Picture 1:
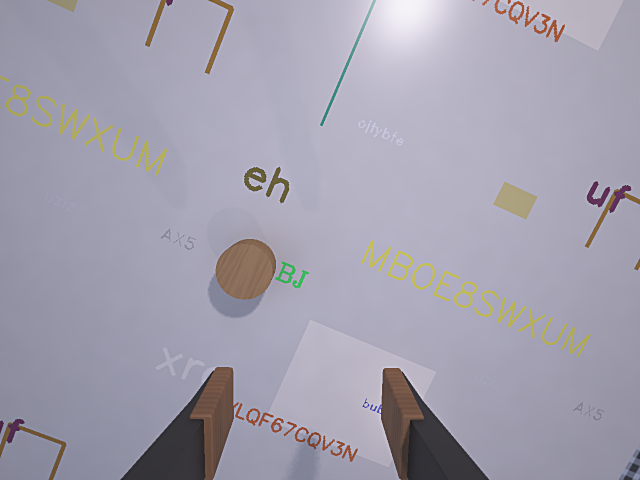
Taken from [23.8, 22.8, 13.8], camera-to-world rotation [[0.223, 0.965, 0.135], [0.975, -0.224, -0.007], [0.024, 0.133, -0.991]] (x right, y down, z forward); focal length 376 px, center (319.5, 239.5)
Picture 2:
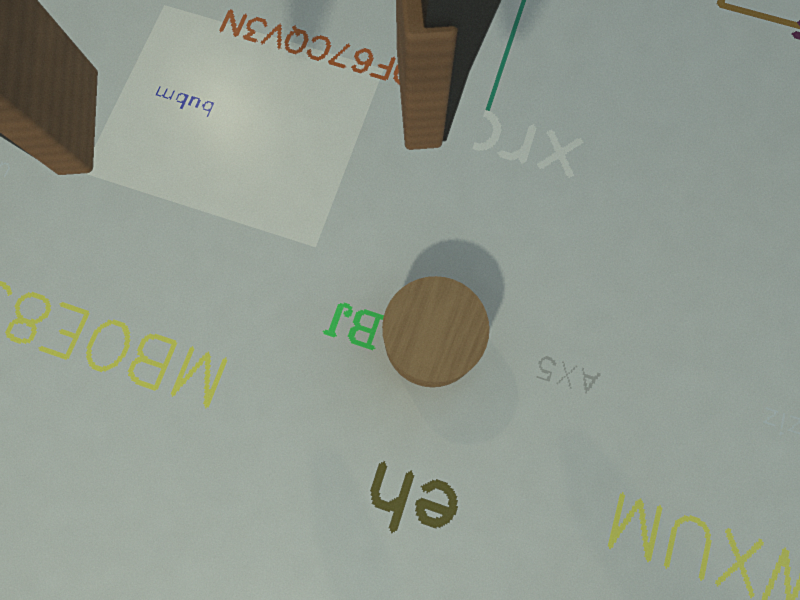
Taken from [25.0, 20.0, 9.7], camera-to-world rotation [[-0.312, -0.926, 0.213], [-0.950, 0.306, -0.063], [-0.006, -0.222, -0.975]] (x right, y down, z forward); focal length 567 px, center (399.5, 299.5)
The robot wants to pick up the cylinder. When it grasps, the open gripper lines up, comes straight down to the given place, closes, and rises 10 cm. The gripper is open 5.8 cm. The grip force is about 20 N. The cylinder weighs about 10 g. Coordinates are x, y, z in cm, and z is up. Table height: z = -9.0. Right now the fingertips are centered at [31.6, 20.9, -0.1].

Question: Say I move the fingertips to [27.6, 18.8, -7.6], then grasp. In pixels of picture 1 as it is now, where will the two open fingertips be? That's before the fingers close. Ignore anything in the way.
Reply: [206, 269] and [307, 270]

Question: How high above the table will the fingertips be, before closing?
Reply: 1.4 cm

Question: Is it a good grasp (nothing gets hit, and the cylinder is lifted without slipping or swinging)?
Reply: Yes
